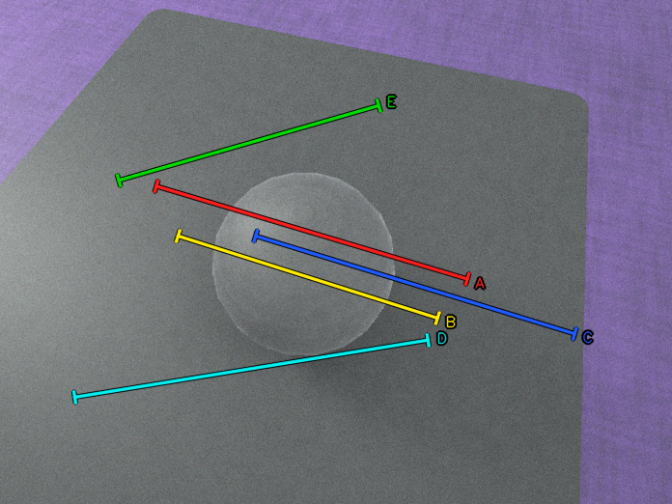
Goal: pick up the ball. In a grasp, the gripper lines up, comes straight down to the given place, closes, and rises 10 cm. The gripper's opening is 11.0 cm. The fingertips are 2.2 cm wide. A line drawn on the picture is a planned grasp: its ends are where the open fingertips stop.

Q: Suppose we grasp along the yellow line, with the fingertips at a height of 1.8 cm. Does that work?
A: Yes.
